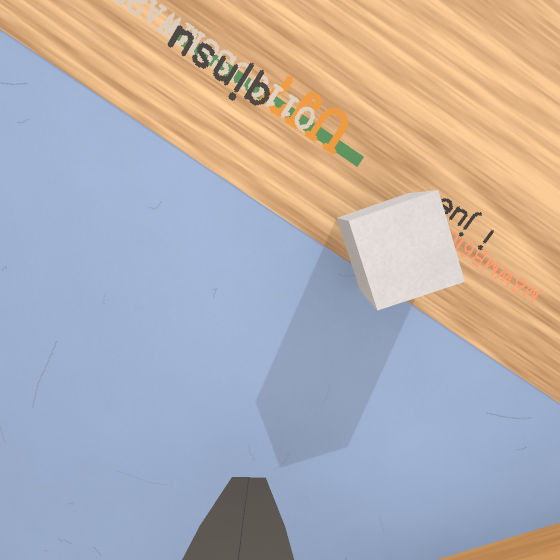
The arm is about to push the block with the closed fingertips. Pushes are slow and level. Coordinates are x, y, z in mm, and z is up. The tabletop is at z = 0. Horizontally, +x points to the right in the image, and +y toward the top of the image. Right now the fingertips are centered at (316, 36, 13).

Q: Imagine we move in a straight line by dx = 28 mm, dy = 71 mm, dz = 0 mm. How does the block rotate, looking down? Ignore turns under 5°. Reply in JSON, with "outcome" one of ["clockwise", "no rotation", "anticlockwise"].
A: {"outcome": "clockwise"}
